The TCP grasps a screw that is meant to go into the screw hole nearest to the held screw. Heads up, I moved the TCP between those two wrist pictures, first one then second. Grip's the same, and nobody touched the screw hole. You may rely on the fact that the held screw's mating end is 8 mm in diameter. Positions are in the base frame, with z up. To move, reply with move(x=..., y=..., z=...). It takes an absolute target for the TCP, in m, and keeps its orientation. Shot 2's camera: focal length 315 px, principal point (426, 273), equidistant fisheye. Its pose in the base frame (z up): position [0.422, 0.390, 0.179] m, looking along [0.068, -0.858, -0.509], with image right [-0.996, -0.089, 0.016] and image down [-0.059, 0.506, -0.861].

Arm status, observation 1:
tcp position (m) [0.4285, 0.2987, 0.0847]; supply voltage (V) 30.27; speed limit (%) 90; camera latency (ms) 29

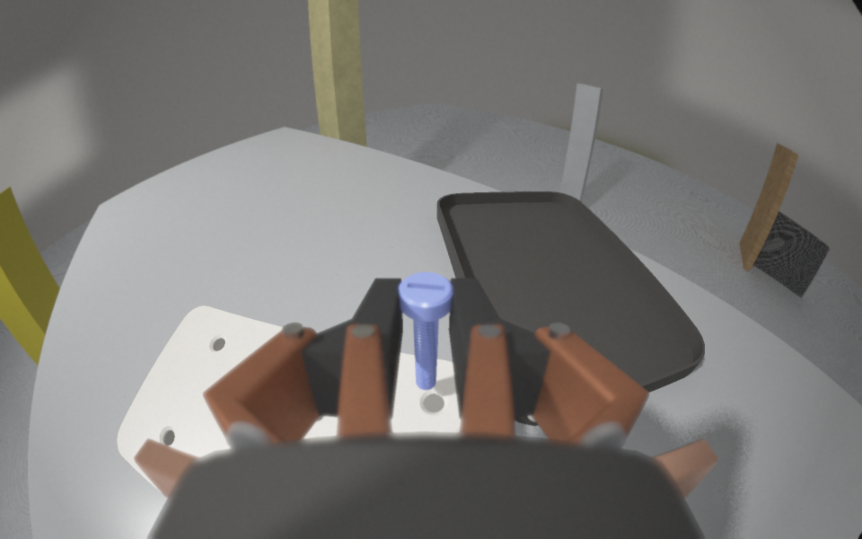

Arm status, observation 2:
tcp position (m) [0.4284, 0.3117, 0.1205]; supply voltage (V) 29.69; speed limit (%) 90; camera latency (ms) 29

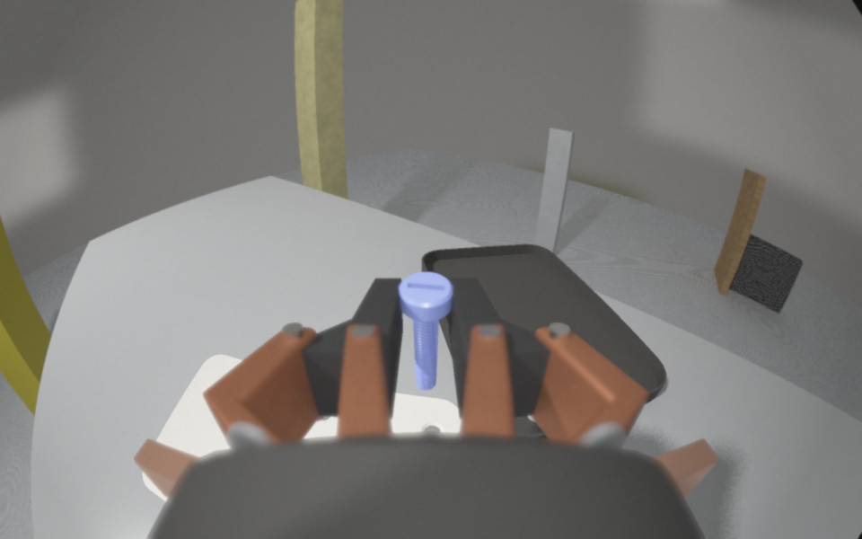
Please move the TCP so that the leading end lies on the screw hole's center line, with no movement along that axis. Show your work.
Now at [0.4284, 0.3117, 0.1205]
Move by [-0.0033, 0.0009, -0.0001]
x: 0.4284 - 0.0033 = 0.4251
y: 0.3117 + 0.0009 = 0.3126
z: 0.1205 - 0.0001 = 0.1204
So: move(x=0.4251, y=0.3126, z=0.1204)
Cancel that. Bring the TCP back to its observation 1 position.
move(x=0.4285, y=0.2987, z=0.0847)
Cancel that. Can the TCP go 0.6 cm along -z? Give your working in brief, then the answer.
Now at [0.4284, 0.3117, 0.1205]
Move by [0.0000, 0.0000, -0.0060]
x: 0.4284 + 0.0000 = 0.4284
y: 0.3117 + 0.0000 = 0.3117
z: 0.1205 - 0.0060 = 0.1145
So: move(x=0.4284, y=0.3117, z=0.1145)
